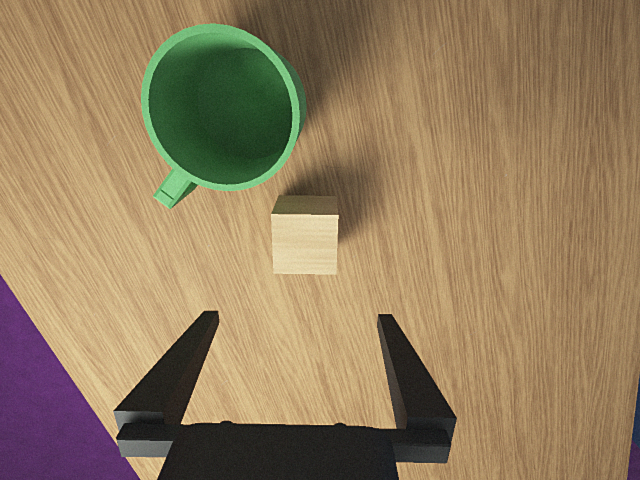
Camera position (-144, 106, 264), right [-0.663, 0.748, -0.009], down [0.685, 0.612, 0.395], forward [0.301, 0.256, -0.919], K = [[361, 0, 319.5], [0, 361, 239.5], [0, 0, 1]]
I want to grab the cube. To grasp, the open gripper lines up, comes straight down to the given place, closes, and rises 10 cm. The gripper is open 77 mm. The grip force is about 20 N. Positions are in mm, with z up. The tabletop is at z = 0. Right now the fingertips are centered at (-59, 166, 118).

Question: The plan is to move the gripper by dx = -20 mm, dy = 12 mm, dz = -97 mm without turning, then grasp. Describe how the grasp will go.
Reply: A finger hits the cube on the way in.
